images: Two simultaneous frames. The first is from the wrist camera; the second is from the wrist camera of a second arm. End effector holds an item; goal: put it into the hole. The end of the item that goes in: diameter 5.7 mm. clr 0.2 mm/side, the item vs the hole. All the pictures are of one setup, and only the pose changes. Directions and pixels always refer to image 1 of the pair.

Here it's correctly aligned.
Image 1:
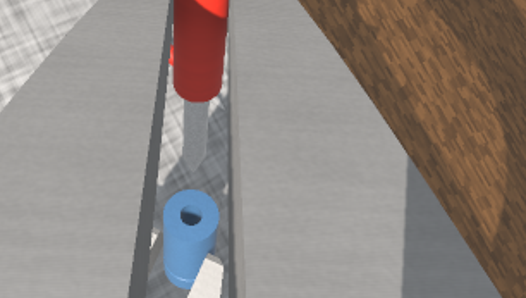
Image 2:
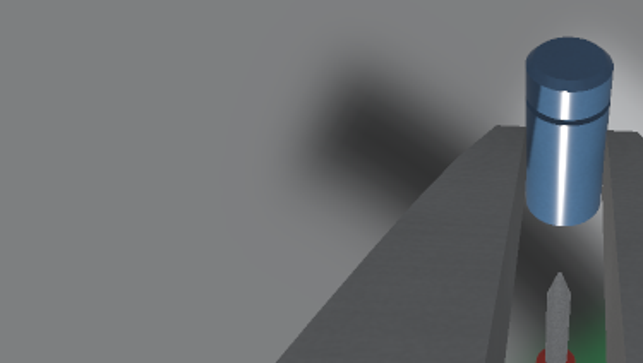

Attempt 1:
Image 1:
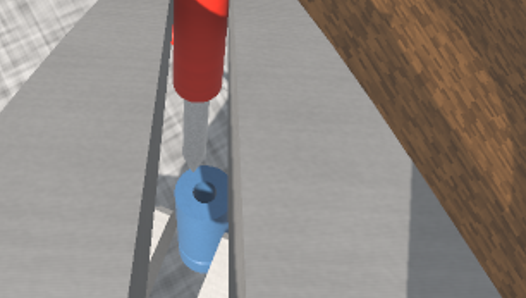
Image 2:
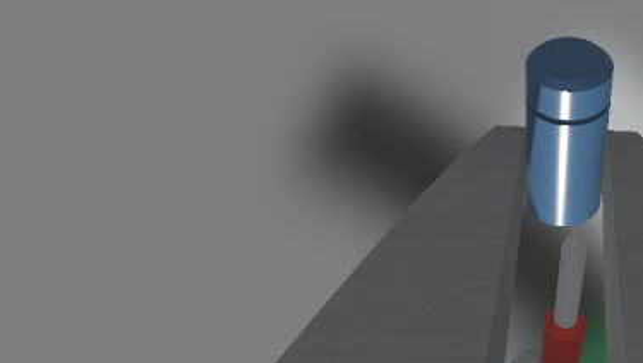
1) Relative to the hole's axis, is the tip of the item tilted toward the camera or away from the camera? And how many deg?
0.1° away

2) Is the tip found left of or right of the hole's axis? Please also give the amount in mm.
2.8 mm left

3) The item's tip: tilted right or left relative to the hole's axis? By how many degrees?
2.4° left

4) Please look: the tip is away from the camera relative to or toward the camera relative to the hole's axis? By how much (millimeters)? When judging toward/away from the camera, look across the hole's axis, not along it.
1.8 mm away

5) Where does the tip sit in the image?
(193, 170)

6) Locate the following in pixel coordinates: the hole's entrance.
(204, 192)

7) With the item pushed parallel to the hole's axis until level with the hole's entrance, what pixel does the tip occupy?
(193, 186)

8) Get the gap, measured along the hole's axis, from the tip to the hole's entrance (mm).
8.2

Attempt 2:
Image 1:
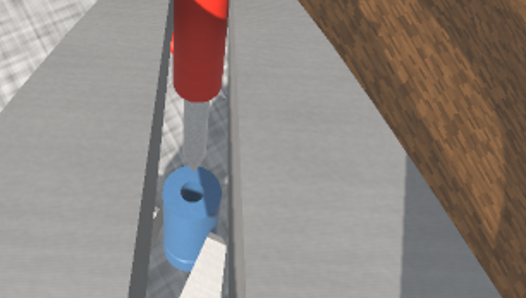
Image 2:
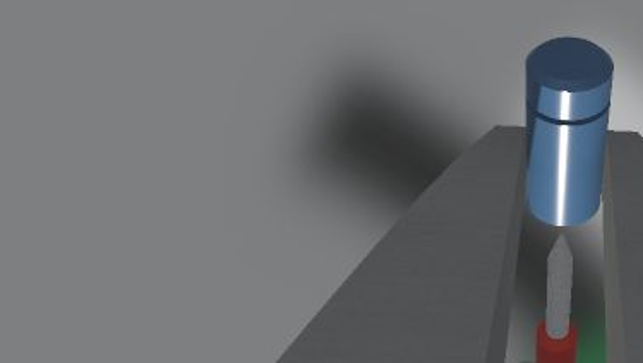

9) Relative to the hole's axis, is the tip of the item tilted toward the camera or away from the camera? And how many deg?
0.0°

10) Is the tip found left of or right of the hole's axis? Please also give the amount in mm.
0.0 mm

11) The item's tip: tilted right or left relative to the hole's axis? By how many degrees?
0.0°

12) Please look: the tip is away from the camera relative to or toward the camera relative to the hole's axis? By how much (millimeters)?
0.0 mm

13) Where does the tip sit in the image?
(193, 170)

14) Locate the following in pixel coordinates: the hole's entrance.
(192, 191)

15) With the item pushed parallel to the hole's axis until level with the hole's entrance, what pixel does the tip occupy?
(192, 192)

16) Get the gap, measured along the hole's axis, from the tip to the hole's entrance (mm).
11.5

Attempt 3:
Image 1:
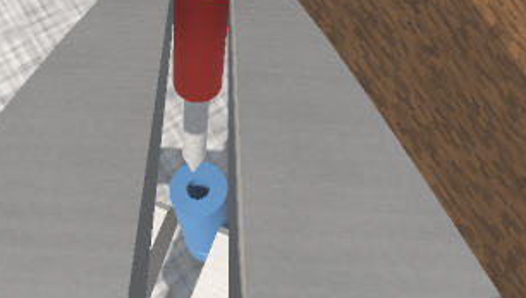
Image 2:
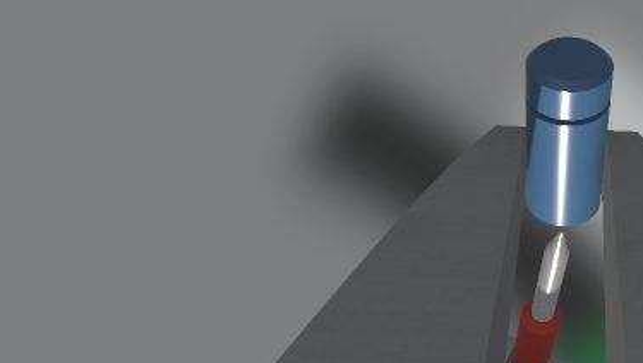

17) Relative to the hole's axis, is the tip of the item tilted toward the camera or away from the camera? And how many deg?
0.8° toward

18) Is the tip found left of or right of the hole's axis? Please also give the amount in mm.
0.0 mm

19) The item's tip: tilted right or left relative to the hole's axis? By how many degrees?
8.9° left

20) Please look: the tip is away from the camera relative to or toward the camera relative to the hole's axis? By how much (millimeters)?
0.0 mm

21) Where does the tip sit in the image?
(193, 170)

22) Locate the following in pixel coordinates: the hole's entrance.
(198, 188)

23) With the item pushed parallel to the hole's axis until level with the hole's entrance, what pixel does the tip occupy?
(198, 188)

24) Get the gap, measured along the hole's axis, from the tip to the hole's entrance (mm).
10.5
